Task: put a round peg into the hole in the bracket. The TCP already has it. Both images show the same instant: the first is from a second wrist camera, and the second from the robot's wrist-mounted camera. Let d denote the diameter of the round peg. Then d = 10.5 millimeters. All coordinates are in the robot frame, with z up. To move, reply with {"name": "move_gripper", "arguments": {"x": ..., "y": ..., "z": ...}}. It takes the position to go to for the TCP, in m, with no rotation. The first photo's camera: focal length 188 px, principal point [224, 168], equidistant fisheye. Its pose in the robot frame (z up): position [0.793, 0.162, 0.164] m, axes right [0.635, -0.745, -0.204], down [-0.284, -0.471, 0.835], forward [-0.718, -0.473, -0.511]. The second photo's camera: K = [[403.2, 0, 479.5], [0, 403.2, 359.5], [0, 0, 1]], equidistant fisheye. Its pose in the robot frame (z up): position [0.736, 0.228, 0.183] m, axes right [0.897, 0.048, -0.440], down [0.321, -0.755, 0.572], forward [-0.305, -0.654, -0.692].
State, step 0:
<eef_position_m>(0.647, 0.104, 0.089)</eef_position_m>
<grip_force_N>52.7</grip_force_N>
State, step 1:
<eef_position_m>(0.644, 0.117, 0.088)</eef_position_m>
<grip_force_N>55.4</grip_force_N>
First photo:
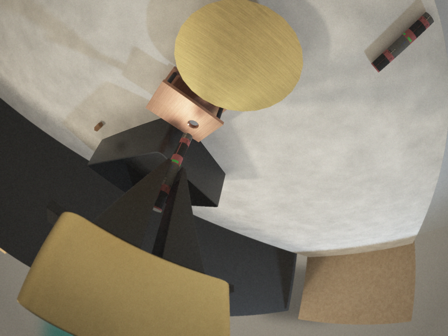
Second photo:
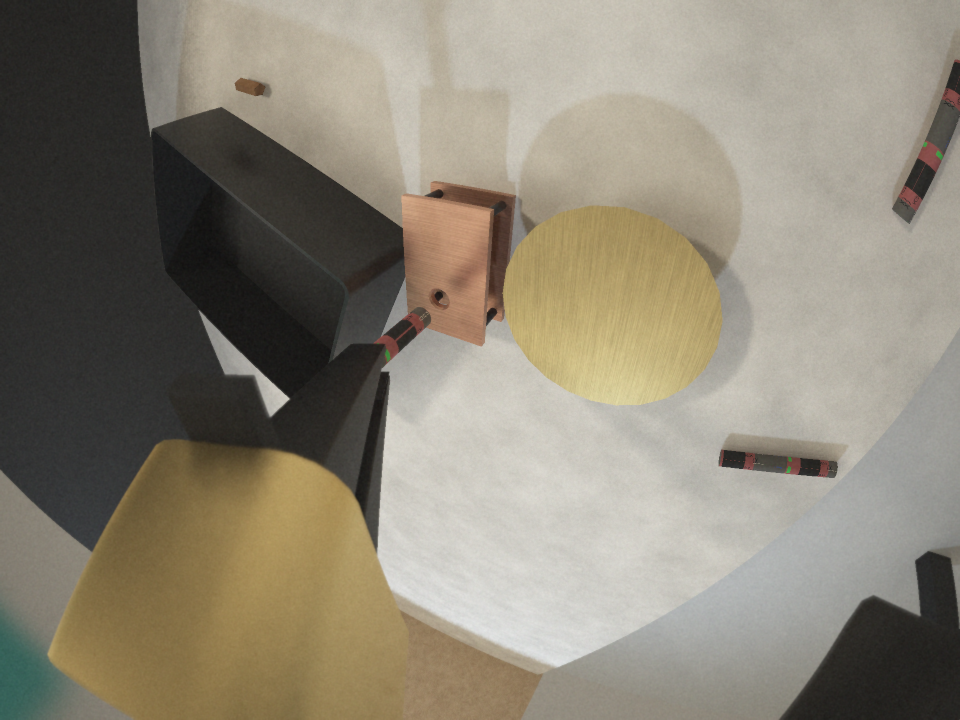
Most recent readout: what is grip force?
55.4 N
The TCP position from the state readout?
(0.644, 0.117, 0.088)
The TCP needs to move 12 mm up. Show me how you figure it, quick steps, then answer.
Now at (0.644, 0.117, 0.088)
Move by (0.000, 0.000, 0.012)
x: 0.644 + 0.000 = 0.644
y: 0.117 + 0.000 = 0.117
z: 0.088 + 0.012 = 0.100
=> {"name": "move_gripper", "arguments": {"x": 0.644, "y": 0.117, "z": 0.100}}
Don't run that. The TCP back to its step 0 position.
{"name": "move_gripper", "arguments": {"x": 0.647, "y": 0.104, "z": 0.089}}
